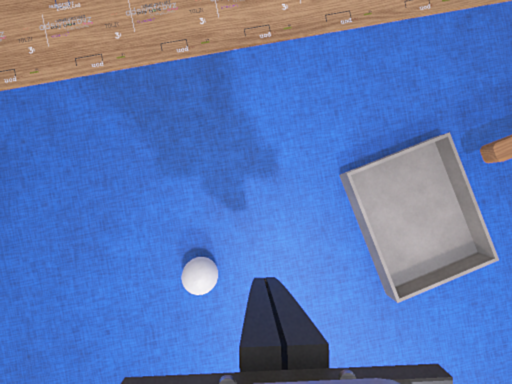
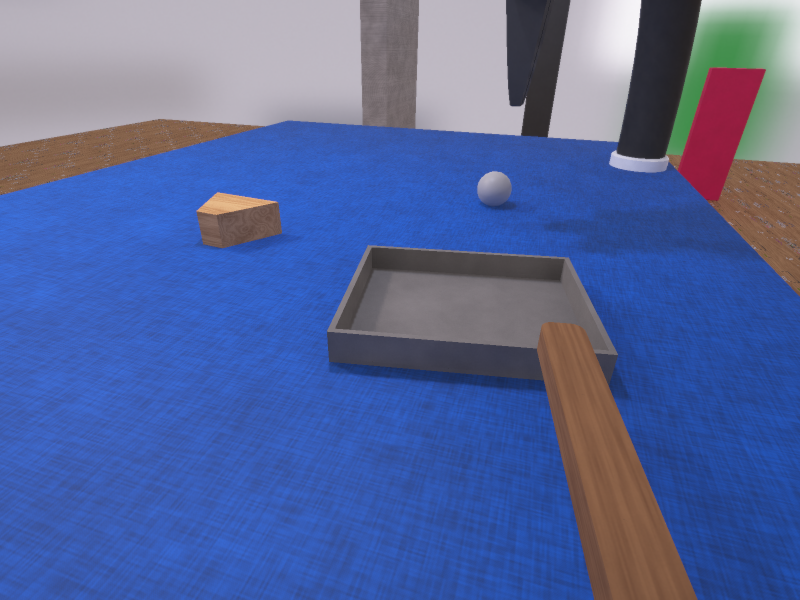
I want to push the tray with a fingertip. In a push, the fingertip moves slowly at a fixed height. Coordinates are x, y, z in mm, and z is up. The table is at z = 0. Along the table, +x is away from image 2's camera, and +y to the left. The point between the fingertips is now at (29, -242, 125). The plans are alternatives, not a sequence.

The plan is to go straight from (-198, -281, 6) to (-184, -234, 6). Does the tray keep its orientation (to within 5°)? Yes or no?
Yes

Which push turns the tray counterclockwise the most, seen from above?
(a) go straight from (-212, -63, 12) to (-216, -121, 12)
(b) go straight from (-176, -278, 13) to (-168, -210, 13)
(a)
